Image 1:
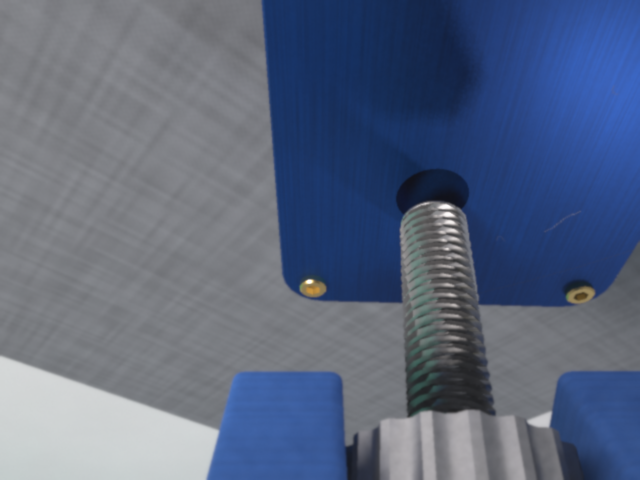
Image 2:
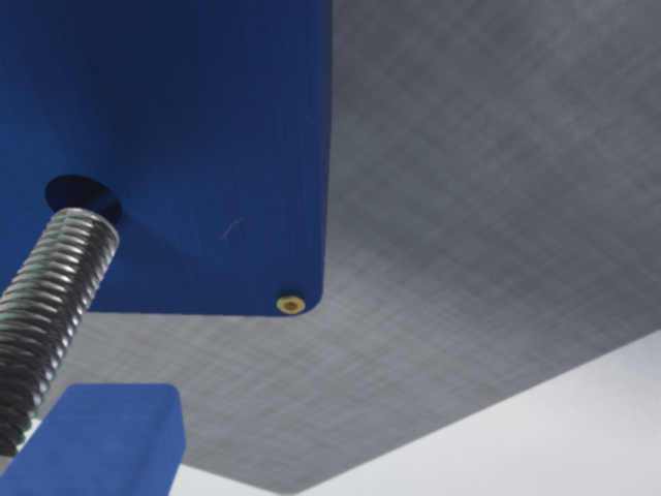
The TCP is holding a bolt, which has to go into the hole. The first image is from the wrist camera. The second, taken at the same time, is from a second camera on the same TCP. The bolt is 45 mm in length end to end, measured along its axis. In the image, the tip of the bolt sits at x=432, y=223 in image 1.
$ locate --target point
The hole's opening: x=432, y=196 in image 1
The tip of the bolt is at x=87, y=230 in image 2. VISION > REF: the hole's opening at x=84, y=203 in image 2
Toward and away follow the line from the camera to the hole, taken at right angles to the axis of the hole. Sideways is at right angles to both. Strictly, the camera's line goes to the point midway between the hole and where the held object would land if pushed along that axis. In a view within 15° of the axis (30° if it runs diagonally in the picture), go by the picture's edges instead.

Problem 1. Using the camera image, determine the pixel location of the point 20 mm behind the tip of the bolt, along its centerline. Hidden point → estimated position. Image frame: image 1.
x=443, y=334
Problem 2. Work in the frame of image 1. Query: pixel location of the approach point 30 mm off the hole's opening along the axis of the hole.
x=463, y=376
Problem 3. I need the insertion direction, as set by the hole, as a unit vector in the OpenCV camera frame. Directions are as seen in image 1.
[0.03, -0.72, 0.69]
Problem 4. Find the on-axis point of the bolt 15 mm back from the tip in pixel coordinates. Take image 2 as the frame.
x=41, y=312
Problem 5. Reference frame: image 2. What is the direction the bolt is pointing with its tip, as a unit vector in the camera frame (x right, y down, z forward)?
[0.08, -0.72, 0.69]
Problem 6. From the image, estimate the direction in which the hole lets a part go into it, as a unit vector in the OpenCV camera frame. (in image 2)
[0.03, -0.72, 0.69]
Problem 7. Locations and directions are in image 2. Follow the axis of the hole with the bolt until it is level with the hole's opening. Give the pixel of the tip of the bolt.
x=92, y=219
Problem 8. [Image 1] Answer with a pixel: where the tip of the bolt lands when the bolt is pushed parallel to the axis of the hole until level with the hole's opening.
x=430, y=212
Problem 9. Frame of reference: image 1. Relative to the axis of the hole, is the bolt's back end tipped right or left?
Left
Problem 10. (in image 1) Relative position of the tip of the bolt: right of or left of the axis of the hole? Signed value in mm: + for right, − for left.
-0.6
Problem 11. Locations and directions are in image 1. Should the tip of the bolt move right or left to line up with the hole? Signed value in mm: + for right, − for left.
0.6
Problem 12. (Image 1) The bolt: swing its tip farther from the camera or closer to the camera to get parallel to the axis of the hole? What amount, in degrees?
1.3° closer
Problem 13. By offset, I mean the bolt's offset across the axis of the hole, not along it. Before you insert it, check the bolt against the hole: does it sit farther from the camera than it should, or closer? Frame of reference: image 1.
Farther
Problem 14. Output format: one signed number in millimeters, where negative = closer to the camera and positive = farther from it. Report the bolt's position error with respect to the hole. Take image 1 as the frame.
3.1
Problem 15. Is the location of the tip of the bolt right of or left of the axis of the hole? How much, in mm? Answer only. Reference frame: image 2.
2.0 mm right
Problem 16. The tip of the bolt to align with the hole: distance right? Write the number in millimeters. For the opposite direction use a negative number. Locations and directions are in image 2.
-2.0
